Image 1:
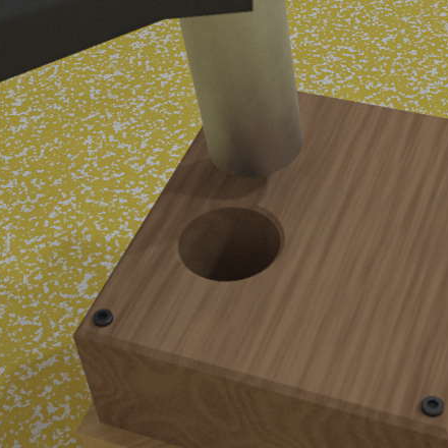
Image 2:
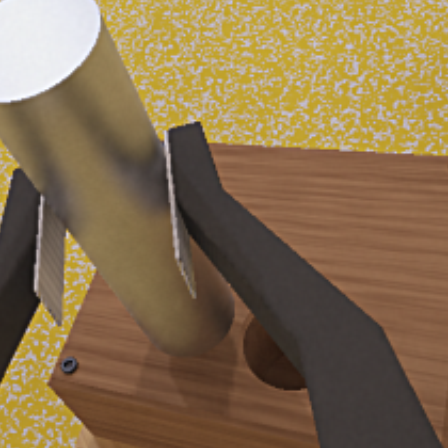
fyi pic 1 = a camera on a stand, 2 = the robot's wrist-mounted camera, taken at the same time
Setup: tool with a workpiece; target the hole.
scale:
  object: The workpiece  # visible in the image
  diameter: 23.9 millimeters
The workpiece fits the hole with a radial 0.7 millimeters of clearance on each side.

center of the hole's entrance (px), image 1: (228,239)
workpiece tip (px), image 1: (255,144)
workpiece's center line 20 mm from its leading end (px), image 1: (244,80)
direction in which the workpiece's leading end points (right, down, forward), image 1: [0.15, 0.64, 0.75]
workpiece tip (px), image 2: (188,312)
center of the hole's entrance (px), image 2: (292,340)
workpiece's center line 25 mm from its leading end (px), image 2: (159,264)
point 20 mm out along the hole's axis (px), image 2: (279,298)
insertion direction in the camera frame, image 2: [0.29, 0.62, 0.73]
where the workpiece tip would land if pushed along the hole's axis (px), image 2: (197,330)
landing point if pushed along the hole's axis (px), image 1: (257,172)
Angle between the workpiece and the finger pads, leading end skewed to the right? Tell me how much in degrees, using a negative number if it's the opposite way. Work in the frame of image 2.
1.1
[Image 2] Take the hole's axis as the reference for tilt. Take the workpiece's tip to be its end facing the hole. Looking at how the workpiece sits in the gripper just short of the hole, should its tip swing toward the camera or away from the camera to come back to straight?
Its tip should swing 4.6° toward the camera.
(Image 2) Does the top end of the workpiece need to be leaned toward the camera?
No
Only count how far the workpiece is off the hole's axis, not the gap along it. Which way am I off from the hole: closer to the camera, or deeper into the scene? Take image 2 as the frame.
Deeper into the scene.
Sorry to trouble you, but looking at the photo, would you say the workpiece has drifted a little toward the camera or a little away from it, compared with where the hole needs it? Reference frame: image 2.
away
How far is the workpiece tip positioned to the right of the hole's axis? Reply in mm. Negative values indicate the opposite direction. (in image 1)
8.7
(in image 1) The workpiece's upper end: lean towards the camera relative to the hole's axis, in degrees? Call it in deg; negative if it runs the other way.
-0.7
